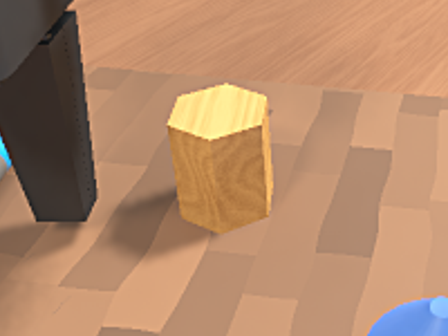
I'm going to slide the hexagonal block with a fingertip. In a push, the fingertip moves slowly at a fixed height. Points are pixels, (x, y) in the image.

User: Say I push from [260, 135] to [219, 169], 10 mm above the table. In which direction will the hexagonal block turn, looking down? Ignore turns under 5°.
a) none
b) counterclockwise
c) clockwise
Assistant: b
